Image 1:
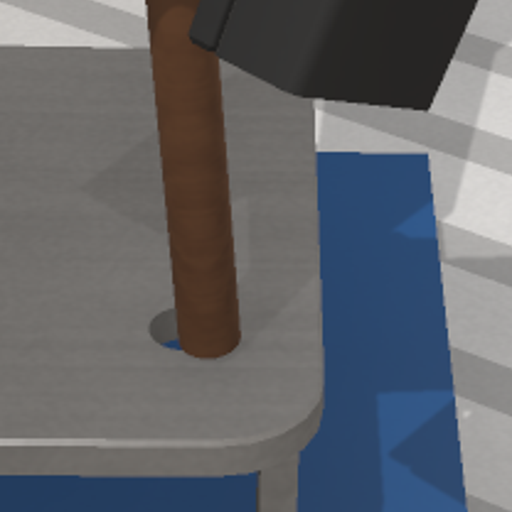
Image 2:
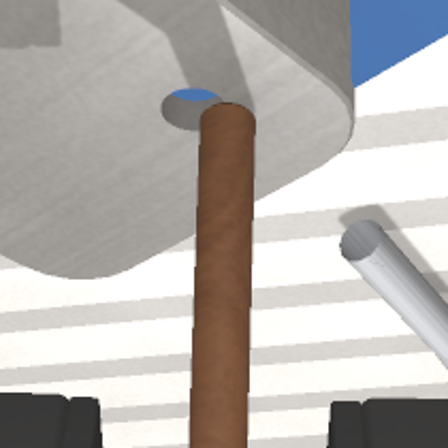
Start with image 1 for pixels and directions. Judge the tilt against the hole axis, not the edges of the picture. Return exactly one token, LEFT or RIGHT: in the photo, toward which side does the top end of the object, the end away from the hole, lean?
LEFT
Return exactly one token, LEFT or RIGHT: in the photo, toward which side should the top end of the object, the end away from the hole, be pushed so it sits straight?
RIGHT
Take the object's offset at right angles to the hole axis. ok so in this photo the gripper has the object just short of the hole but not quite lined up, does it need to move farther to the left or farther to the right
farther to the left
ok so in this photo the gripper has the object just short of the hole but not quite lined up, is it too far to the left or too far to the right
too far to the right
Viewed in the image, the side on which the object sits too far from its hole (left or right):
Right
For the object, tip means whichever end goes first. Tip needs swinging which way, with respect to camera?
Toward the camera.
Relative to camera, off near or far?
Near
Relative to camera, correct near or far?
Far
